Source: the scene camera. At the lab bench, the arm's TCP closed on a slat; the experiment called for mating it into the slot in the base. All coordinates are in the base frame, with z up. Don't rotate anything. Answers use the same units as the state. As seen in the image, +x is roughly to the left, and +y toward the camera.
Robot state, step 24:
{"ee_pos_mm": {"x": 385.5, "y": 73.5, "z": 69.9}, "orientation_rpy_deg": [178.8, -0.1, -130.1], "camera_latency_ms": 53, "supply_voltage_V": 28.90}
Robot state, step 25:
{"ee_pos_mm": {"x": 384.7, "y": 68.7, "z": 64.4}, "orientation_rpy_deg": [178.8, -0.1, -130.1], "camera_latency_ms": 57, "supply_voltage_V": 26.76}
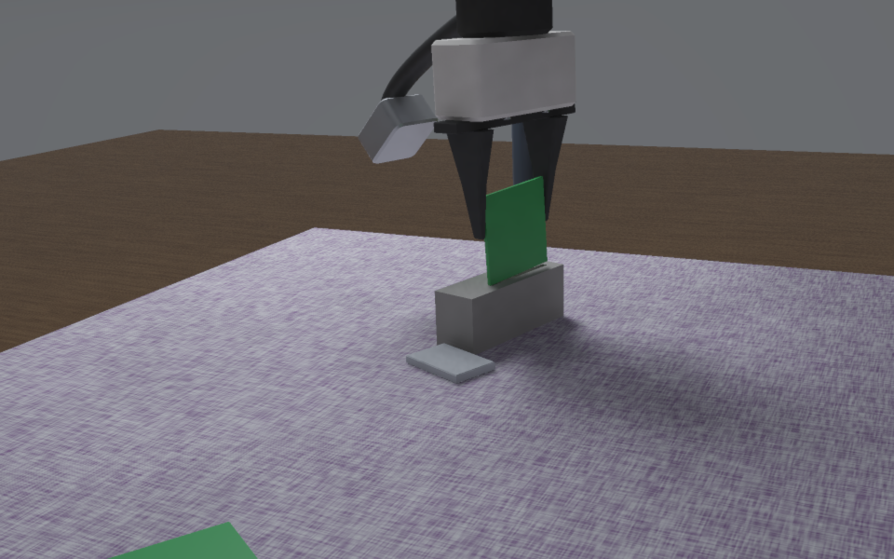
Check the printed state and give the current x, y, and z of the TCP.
{"x": 384.7, "y": 68.7, "z": 64.4}
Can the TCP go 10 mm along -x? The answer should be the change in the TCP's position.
{"x": -10.0, "y": 0.0, "z": 0.0}
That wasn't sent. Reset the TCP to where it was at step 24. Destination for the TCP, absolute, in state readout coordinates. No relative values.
{"x": 385.5, "y": 73.5, "z": 69.9}
